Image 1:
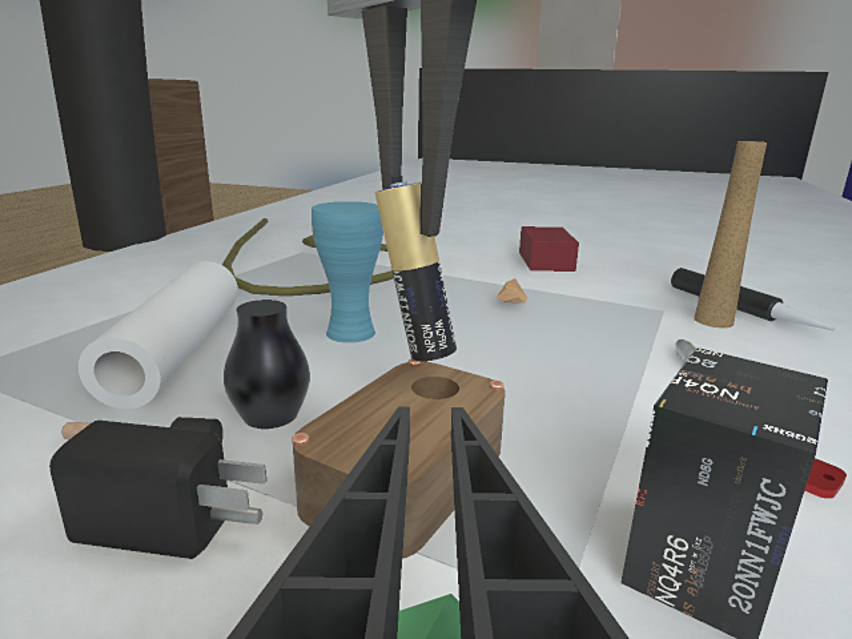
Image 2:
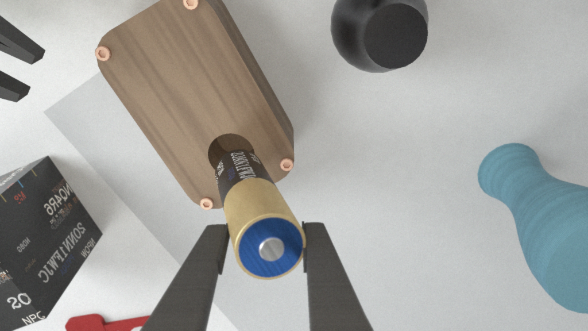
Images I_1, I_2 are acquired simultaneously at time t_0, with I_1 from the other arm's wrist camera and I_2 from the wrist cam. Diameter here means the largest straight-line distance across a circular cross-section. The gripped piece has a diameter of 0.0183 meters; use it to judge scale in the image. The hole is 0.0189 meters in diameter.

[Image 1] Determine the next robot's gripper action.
Tilt the gripped piece's back end 13.0 deg to the right and 7.2 deg toward the viewer, pivoting on its tip. Shift the gripped piece 0.8 mm to the right and 4.6 mm toward the viewer. Then push it straight in.
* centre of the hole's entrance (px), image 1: (435, 387)
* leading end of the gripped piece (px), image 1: (434, 353)
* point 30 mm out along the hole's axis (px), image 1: (437, 315)
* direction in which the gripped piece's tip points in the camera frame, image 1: [0.20, 0.95, 0.23]
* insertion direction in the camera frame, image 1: [-0.02, 0.93, 0.36]
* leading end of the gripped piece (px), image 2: (239, 172)
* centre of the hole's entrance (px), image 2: (231, 155)
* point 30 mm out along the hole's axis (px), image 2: (221, 189)
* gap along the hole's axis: 12.4 mm
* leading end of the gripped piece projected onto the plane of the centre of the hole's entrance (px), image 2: (242, 159)
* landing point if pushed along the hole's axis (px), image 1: (433, 382)
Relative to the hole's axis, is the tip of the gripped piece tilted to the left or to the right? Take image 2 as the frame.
left
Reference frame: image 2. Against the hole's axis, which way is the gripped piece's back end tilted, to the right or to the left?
right
